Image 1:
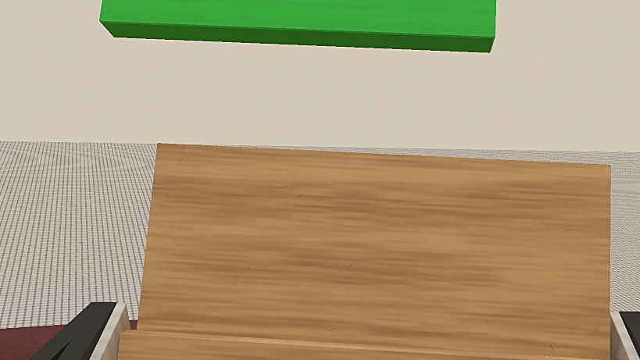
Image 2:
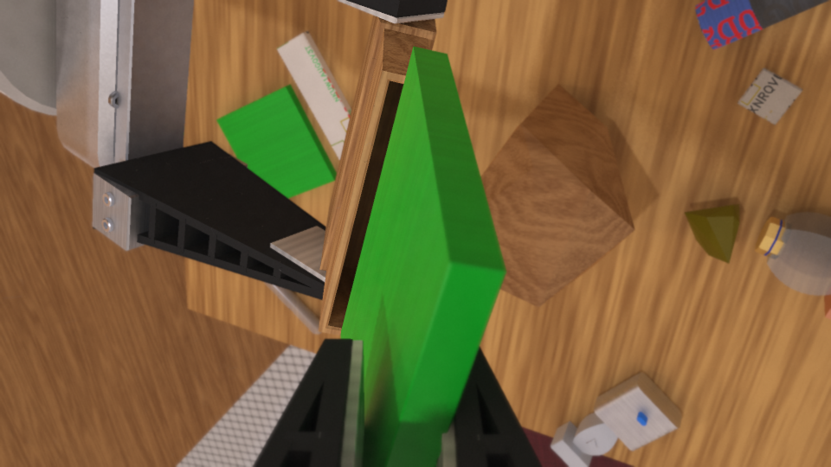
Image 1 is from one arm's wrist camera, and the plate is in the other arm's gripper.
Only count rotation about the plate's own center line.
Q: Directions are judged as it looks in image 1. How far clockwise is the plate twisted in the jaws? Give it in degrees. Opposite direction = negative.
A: -13
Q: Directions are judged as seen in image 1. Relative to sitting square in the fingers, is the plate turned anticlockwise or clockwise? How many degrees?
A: 13° anticlockwise
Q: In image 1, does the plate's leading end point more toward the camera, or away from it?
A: toward
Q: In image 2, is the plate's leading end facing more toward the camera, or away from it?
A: away
